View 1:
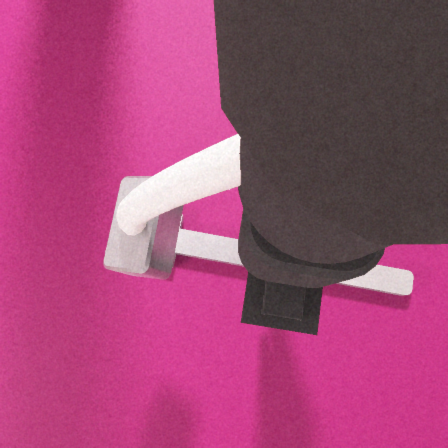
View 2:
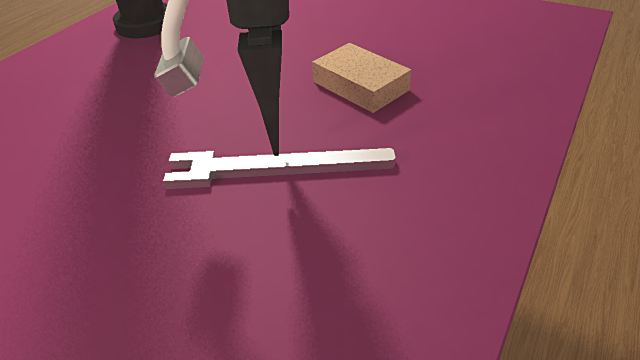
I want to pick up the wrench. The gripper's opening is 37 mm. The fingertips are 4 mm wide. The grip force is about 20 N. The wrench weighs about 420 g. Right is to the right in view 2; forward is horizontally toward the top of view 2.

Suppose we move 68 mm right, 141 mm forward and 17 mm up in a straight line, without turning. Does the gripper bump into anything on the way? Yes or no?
No
